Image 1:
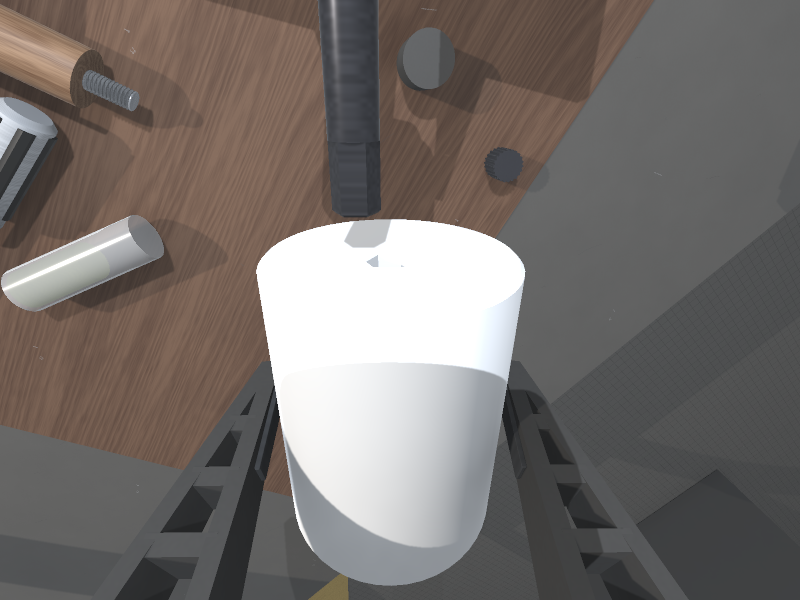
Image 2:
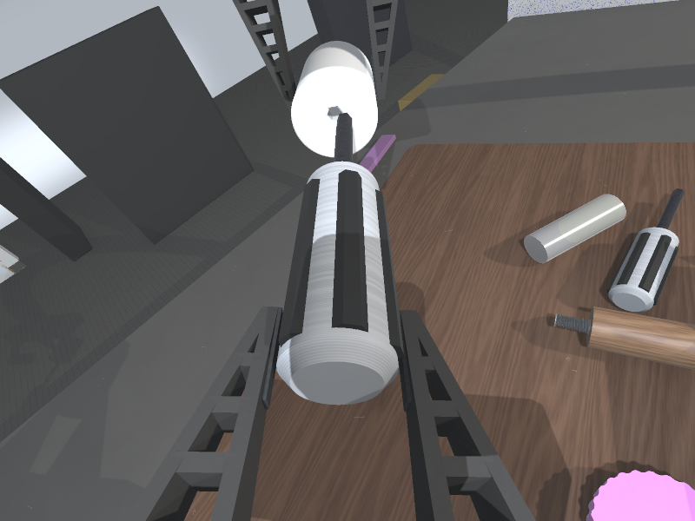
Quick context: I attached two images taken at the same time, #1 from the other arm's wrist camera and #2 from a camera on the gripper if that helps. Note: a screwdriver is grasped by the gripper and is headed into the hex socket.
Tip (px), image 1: (356, 212)
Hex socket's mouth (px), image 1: (389, 257)
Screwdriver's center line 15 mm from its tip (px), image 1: (352, 99)
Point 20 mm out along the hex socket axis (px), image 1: (389, 116)
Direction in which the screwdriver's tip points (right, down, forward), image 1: [-0.01, 0.90, 0.44]
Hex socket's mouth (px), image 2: (334, 115)
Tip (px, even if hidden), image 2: (344, 119)
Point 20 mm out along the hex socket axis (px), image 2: (333, 134)
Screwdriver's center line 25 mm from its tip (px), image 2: (343, 145)
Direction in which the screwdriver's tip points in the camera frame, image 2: [0.01, -0.70, 0.72]
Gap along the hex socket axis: 7 mm
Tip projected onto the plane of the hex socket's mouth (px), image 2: (344, 113)
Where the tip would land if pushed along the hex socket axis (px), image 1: (358, 257)
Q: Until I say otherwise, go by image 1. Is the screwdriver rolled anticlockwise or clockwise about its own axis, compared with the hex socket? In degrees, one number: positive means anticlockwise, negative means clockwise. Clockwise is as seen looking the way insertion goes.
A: 0
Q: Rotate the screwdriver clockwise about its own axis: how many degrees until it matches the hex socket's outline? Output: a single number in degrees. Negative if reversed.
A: 0
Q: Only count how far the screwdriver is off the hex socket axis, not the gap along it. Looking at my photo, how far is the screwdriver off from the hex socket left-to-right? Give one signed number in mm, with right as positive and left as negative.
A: -5 mm
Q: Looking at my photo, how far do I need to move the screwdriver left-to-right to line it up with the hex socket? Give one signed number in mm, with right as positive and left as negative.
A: +5 mm
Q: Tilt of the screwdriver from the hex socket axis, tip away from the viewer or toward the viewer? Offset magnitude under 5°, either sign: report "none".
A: none
